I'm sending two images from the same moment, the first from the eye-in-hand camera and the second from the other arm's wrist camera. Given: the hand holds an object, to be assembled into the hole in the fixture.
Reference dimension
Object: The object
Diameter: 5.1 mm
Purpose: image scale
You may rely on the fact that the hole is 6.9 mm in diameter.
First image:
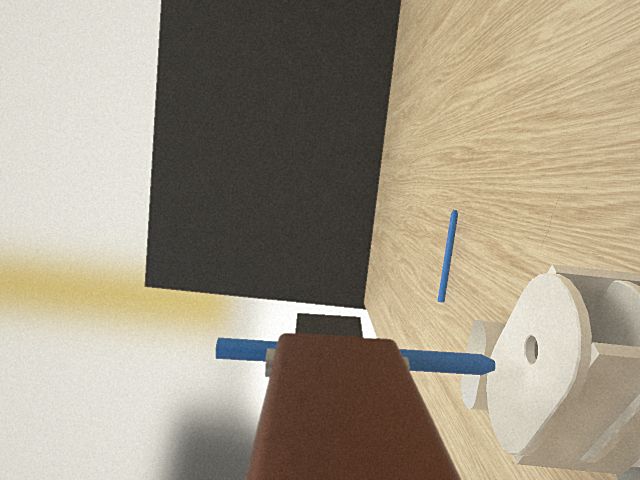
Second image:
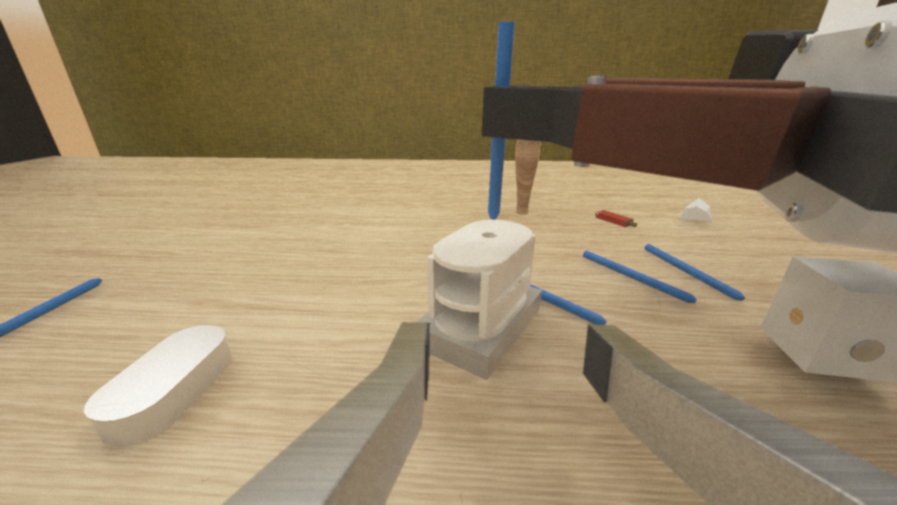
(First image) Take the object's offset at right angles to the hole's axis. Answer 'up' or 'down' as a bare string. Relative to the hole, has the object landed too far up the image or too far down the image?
down

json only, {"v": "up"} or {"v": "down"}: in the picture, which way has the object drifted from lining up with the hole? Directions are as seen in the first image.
{"v": "down"}

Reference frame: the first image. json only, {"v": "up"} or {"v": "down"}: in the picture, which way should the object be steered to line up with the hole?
{"v": "up"}

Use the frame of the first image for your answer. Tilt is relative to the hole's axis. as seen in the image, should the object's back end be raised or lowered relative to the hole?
it should be raised.

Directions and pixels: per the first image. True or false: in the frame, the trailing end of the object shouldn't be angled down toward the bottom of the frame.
True

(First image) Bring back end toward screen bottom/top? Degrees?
Toward screen top, 2.2°
